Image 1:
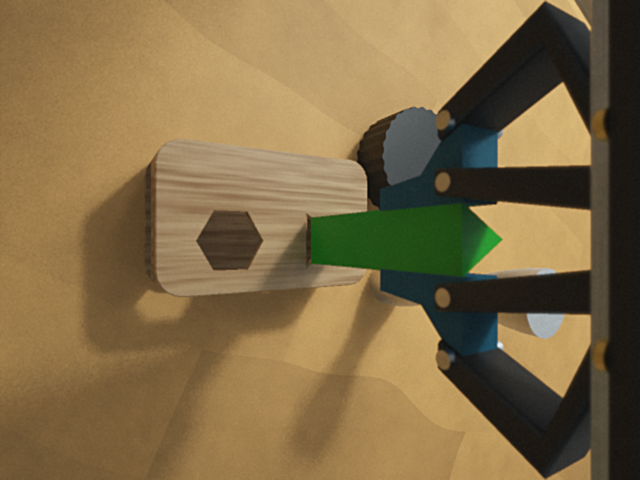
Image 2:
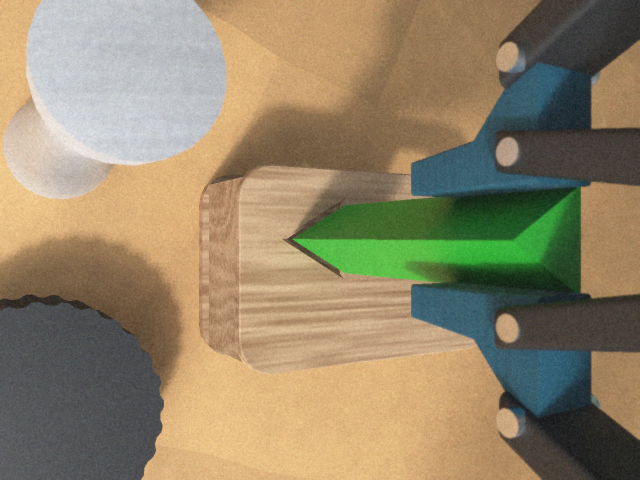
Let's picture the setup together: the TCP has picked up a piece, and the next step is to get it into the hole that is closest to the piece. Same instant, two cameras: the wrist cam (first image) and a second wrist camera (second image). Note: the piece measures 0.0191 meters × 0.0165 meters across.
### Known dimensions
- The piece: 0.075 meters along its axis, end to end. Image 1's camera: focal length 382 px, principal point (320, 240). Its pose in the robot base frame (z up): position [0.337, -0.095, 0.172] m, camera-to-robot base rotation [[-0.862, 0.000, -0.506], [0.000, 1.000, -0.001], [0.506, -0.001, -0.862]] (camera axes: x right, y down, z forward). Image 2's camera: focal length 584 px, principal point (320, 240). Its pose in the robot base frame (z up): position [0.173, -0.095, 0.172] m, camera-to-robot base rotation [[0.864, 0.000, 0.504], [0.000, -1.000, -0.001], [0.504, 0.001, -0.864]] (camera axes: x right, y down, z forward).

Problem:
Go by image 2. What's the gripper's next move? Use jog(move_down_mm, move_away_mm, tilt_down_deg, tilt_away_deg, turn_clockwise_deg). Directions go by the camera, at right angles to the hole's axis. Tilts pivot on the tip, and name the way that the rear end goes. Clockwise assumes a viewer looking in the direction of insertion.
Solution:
jog(-0.1, 0.1, 0, 0, 0)
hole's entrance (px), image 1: (319, 240)
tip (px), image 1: (322, 240)
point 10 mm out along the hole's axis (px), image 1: (332, 240)
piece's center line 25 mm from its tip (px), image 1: (358, 240)
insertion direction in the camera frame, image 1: [-0.51, 0.00, 0.86]
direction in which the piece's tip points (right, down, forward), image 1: [-0.51, 0.00, 0.86]
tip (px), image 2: (327, 239)
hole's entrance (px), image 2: (324, 238)
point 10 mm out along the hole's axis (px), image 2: (343, 238)
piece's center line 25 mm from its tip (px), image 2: (381, 239)
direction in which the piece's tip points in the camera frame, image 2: [-0.50, 0.00, 0.87]
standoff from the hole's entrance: 2 mm
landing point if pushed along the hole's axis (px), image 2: (324, 239)
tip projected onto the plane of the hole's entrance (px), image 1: (320, 240)

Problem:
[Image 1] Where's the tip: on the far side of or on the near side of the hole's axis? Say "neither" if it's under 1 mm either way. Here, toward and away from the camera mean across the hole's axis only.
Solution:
neither

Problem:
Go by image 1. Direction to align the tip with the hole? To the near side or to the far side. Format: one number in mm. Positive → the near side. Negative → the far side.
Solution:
0
